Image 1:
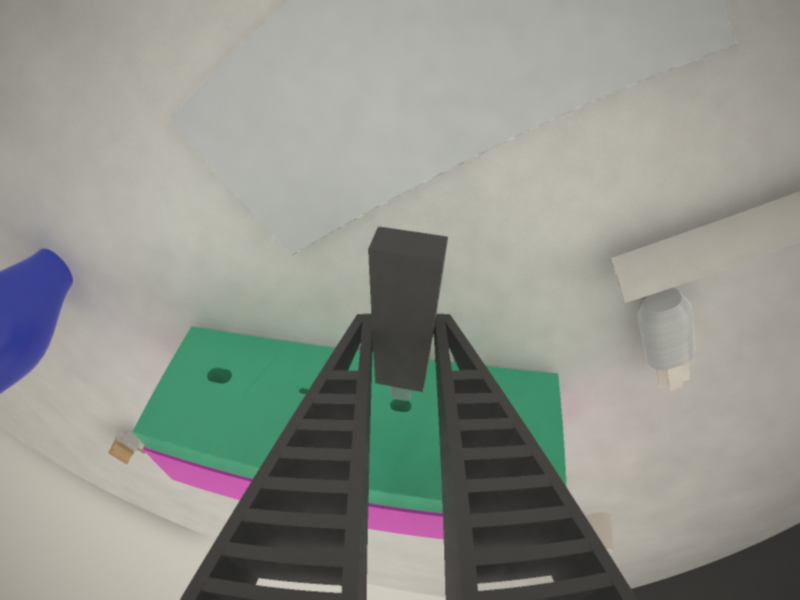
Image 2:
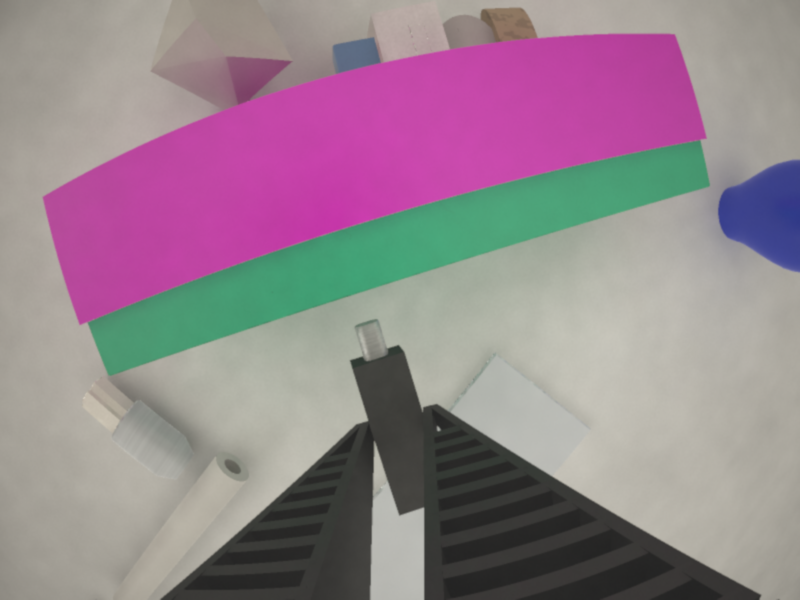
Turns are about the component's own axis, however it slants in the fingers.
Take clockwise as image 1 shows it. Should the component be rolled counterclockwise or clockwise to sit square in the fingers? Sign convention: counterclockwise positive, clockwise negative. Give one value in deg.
12
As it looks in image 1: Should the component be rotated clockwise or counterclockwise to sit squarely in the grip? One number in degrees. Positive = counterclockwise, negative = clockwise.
12
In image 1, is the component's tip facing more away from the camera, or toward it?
Away
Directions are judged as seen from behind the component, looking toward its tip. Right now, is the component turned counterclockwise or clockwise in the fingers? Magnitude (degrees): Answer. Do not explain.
Clockwise, 12°
